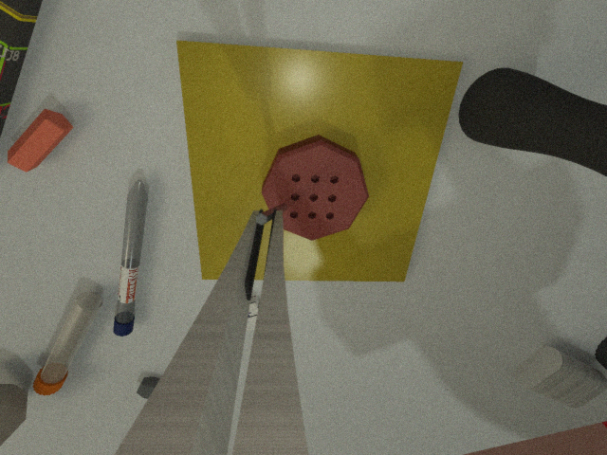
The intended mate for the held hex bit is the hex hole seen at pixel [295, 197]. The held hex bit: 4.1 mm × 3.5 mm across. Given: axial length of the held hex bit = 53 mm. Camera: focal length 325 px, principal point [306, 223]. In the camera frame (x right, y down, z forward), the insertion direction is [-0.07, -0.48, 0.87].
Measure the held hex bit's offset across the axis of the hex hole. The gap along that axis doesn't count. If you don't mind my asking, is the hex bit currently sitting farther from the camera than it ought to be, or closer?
farther
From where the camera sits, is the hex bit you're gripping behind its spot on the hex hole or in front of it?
Behind
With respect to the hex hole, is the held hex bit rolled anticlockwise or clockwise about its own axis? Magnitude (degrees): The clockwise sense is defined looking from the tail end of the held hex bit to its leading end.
Hard to tell from this view: somewhere between 5.0° clockwise and 25.0° anticlockwise. A closer look or another angle would help.
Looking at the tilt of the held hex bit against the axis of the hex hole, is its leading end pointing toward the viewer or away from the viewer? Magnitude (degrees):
away, 21.9°
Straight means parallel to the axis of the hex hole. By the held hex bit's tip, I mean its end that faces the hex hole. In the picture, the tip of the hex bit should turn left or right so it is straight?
left
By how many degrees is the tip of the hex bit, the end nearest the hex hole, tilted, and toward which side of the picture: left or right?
6.8° to the right
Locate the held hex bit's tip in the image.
[283, 207]
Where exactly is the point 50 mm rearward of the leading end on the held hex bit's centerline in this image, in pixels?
[262, 218]
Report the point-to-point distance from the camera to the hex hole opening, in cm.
15.5 cm
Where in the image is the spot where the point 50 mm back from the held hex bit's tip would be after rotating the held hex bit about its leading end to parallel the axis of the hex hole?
[284, 271]
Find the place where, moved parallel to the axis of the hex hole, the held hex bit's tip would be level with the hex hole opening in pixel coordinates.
[283, 205]
